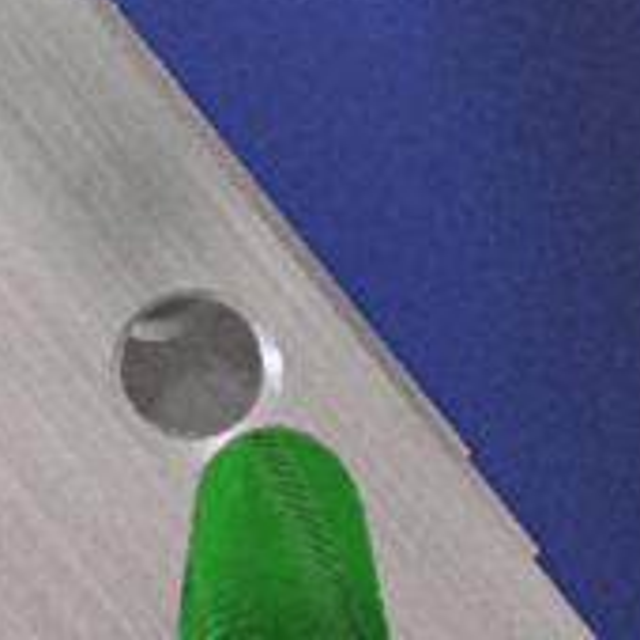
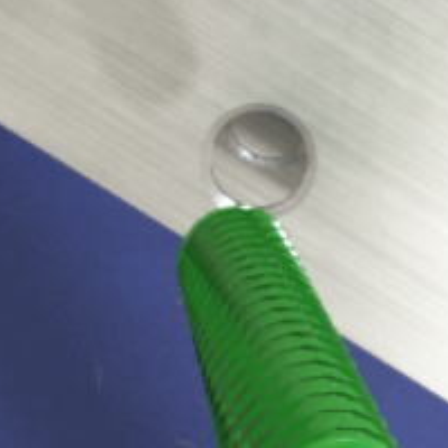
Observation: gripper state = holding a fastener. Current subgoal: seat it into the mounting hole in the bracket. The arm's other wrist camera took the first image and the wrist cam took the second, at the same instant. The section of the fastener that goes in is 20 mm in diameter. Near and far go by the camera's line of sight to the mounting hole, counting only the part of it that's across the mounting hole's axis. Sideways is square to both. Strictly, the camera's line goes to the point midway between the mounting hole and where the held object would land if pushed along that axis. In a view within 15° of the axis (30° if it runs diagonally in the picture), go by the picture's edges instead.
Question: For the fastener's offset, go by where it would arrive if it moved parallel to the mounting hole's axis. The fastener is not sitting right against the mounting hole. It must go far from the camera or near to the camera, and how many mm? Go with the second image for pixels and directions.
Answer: Near to the camera, by 5 mm.
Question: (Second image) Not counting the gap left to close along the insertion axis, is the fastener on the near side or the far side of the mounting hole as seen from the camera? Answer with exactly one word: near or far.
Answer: far
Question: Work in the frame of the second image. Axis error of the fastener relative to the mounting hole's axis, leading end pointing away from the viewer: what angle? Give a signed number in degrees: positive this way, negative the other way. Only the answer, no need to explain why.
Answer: -2
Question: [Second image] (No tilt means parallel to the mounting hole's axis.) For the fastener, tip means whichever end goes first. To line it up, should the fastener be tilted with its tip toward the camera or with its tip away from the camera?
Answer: Tilt it 2° with its tip away from the camera.
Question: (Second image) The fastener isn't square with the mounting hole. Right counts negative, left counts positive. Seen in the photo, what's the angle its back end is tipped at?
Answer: -17°
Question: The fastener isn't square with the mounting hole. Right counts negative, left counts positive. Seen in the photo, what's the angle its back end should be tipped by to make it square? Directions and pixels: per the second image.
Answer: 17°
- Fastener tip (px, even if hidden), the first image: (279, 514)
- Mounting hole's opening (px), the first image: (195, 375)
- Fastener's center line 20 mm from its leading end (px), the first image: (280, 581)
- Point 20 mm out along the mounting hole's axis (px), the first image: (221, 445)
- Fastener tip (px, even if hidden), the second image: (233, 257)
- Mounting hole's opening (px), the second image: (257, 162)
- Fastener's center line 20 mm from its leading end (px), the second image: (256, 319)
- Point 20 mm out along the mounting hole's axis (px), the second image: (250, 190)
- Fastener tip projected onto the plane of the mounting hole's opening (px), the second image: (253, 183)
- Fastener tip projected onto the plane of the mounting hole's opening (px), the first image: (211, 348)
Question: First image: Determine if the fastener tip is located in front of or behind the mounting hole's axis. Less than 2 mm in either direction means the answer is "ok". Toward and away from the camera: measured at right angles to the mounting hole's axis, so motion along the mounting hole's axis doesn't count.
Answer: In front
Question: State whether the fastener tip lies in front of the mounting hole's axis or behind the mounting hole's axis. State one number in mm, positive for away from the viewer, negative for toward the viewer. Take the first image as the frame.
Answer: -3
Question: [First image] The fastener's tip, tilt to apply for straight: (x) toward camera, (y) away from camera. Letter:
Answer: x
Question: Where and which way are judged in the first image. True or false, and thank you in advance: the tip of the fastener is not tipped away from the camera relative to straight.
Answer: False
